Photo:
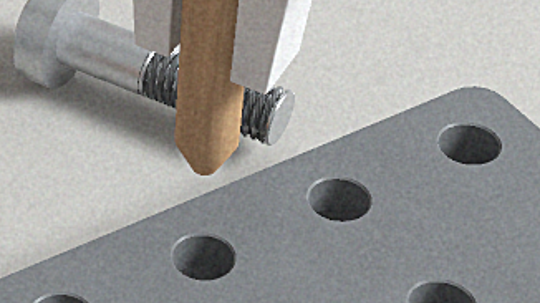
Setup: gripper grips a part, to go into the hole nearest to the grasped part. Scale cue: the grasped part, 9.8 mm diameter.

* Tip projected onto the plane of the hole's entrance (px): [197, 249]
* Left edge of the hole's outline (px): [172, 253]
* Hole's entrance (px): [203, 256]
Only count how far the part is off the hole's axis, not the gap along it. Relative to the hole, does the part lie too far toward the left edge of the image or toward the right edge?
It lies too far toward the left edge.
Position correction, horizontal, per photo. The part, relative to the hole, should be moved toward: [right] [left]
Right
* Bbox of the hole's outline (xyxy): [172, 234, 233, 278]
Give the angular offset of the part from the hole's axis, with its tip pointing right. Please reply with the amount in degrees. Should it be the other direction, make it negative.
0.3
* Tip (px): [204, 166]
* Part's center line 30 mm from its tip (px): [216, 14]
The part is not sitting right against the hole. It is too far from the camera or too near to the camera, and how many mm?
Too far from the camera, by 1.4 mm.
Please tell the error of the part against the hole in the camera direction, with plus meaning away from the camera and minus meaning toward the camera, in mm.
+1.4 mm
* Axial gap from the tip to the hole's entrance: 19.5 mm
